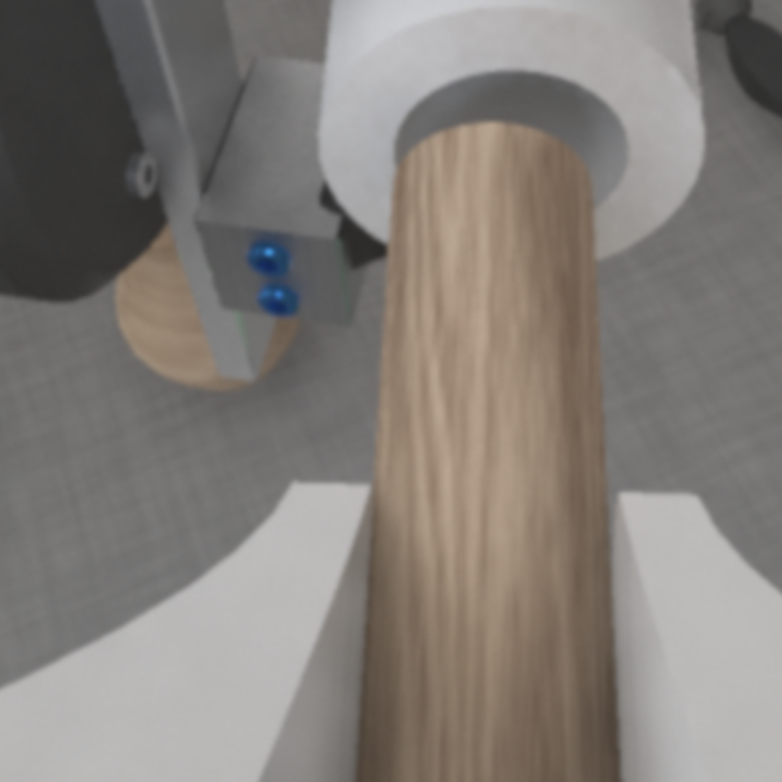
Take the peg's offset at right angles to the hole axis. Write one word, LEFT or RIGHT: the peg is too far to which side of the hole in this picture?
LEFT

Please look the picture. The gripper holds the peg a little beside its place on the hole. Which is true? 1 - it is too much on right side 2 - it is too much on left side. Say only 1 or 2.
2

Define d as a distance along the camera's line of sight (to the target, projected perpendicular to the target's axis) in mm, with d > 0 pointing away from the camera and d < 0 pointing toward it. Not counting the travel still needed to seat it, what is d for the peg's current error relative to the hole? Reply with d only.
-0.7

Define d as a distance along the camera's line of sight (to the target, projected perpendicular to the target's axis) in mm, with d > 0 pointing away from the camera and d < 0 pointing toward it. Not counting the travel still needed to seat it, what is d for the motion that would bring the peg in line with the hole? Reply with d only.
0.7

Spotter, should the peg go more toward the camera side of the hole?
No
